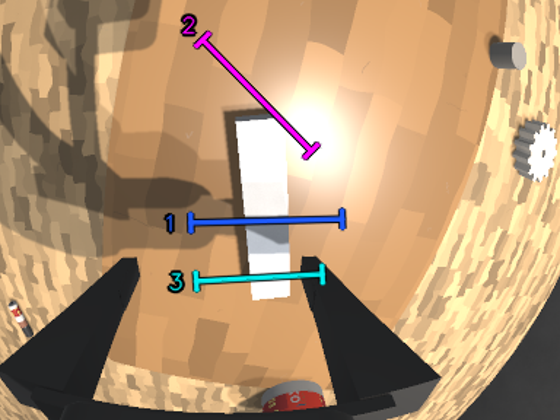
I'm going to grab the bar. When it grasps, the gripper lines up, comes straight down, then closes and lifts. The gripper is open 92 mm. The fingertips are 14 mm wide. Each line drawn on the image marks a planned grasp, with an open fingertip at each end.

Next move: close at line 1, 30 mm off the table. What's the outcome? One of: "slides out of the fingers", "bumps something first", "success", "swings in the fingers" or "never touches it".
never touches it
